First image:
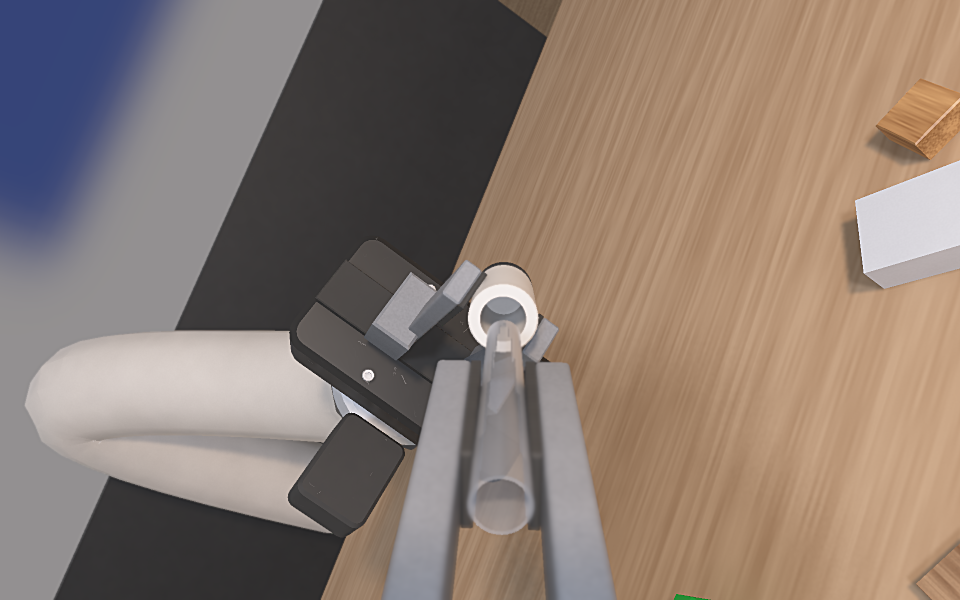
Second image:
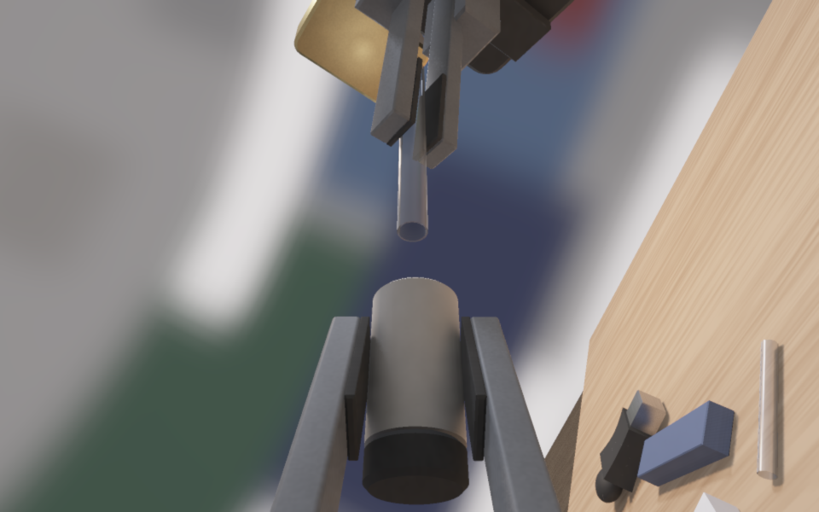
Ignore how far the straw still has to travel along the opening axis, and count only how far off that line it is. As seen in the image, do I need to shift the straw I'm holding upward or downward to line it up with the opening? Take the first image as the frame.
downward
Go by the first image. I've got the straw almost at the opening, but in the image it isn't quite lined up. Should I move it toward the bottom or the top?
bottom
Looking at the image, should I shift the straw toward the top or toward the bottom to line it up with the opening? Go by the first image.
Shift it toward the bottom of the image.
